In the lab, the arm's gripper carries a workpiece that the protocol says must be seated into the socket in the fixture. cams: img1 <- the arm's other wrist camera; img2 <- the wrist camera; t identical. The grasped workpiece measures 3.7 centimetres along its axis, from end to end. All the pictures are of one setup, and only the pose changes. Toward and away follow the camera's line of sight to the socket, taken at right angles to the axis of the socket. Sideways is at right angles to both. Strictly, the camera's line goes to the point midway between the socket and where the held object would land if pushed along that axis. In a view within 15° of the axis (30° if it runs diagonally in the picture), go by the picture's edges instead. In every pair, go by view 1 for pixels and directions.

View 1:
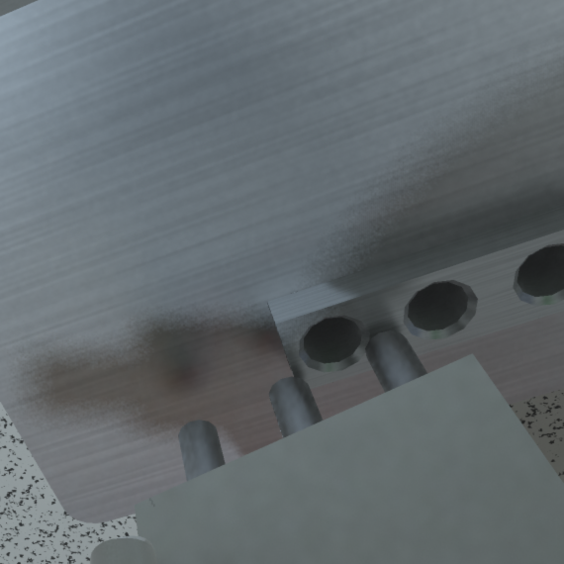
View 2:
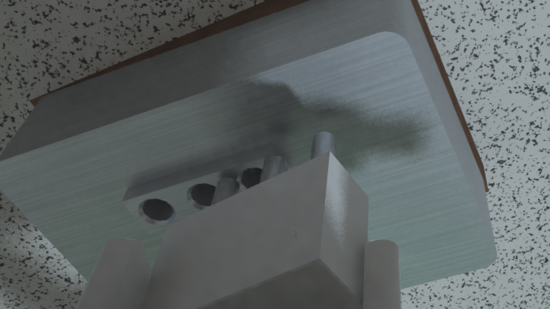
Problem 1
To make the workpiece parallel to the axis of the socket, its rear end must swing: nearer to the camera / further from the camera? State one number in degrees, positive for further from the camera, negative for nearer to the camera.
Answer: 1
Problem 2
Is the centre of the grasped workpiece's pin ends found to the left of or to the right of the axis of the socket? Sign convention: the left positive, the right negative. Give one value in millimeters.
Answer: 19
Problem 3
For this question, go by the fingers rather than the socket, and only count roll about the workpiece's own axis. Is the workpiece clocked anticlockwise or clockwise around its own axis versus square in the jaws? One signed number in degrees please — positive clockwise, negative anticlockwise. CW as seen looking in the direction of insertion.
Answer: -31
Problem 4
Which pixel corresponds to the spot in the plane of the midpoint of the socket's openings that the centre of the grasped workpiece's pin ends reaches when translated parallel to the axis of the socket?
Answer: (286, 386)
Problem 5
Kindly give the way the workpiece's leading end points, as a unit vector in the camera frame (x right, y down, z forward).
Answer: [-0.01, -0.52, 0.86]
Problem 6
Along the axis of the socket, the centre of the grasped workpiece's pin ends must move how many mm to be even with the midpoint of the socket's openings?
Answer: 1 mm

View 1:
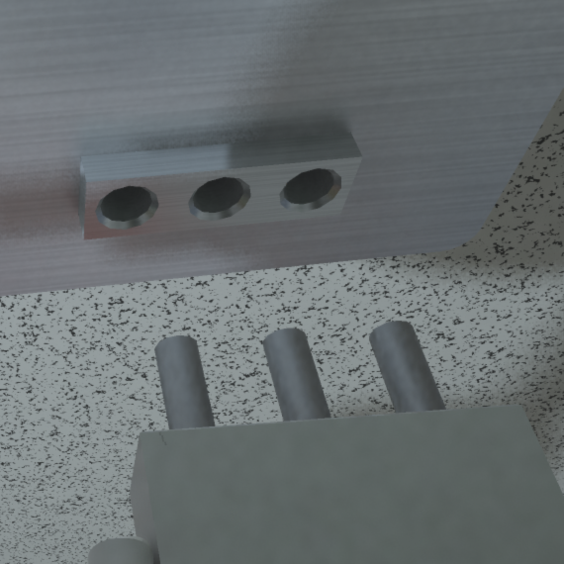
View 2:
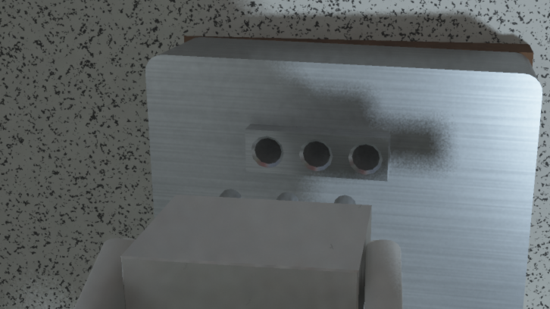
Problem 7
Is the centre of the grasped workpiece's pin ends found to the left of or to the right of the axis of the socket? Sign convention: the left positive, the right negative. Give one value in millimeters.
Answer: -2
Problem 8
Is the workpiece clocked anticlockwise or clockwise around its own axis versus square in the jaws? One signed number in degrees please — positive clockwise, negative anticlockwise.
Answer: 1
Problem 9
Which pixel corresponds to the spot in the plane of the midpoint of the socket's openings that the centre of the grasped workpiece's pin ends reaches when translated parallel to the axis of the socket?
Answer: (230, 187)
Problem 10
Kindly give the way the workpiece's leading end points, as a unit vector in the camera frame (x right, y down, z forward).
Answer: [-0.08, -0.79, 0.61]
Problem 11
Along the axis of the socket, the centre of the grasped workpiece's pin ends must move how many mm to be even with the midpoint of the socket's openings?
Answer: 23 mm
